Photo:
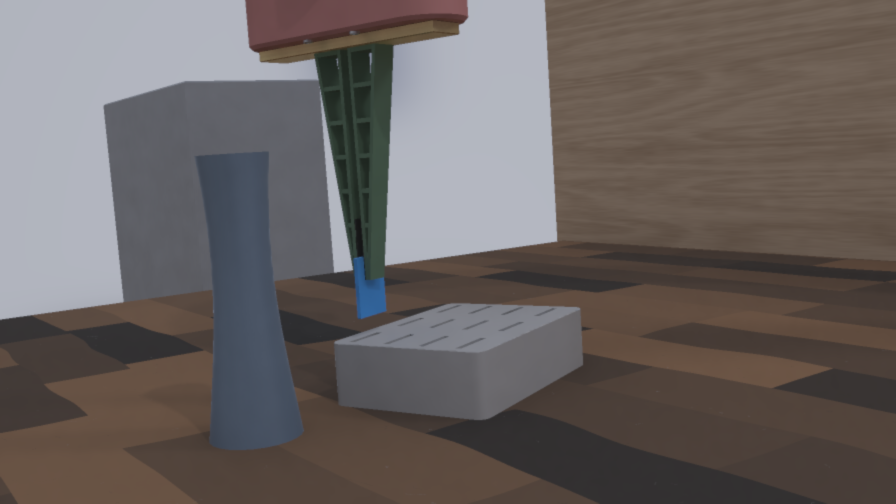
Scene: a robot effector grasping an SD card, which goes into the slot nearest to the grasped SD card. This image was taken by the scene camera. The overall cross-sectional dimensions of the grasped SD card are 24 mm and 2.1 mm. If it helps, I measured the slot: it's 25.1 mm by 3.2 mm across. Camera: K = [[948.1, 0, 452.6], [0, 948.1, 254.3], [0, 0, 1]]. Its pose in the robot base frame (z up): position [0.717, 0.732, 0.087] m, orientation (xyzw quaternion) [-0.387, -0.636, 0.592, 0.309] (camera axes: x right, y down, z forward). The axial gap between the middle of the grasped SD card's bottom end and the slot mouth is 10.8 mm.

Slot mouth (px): (365, 337)
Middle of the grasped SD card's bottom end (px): (372, 315)
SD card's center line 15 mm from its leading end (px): (370, 287)
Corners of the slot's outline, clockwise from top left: (349, 341), (376, 332), (381, 332), (354, 342)
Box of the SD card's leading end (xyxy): [357, 311, 386, 319]
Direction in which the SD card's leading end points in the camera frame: [0.06, 0.99, 0.10]
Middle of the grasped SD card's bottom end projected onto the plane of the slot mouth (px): (373, 334)
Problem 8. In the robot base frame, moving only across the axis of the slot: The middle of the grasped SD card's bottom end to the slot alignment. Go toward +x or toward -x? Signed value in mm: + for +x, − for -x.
6.3
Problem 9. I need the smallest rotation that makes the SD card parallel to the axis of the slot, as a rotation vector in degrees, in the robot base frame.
[0, 0, 0]
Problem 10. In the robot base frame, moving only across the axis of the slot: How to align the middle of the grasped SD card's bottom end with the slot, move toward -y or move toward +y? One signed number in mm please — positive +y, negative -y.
-0.8
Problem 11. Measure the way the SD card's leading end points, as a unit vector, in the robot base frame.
[0.01, 0.00, -1.00]
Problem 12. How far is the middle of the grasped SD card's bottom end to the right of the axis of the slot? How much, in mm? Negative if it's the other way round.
4.4
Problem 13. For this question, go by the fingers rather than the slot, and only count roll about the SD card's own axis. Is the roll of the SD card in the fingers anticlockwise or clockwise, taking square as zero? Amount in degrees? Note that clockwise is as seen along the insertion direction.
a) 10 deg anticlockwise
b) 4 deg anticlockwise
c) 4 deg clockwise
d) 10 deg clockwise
a
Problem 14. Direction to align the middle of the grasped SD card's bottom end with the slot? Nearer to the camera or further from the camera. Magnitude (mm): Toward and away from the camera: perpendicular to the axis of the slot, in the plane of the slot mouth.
Unclear from this view: probably between 7.0 mm nearer and 6.0 mm further. I'd look again from closer, or from another side.
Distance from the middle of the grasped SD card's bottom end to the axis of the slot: 6.4 mm
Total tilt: 0 deg
